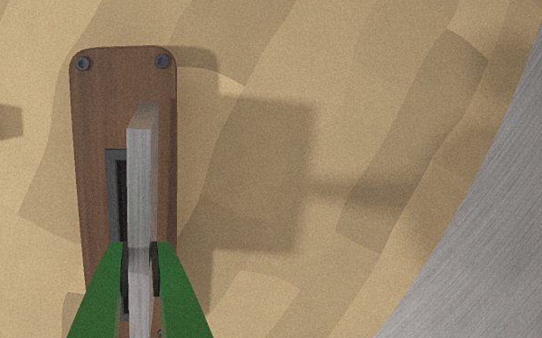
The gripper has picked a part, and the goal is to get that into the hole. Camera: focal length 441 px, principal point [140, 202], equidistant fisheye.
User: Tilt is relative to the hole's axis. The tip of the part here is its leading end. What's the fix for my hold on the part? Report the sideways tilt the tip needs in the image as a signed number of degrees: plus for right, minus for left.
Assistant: -3°
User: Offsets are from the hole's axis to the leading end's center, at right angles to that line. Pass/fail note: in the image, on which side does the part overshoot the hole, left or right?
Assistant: Right
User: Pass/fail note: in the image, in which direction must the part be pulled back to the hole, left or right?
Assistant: Left
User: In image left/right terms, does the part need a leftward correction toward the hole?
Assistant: Yes
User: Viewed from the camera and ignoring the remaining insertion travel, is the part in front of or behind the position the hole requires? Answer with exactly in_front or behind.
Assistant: in_front
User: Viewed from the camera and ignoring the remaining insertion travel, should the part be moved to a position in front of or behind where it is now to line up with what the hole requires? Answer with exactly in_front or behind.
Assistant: behind
